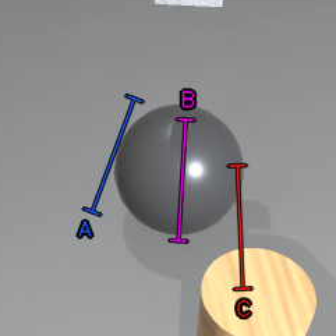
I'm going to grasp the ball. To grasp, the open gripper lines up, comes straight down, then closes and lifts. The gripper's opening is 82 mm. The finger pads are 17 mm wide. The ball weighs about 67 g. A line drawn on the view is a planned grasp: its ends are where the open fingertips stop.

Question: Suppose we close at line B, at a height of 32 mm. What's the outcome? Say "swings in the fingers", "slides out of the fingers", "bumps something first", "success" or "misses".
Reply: success
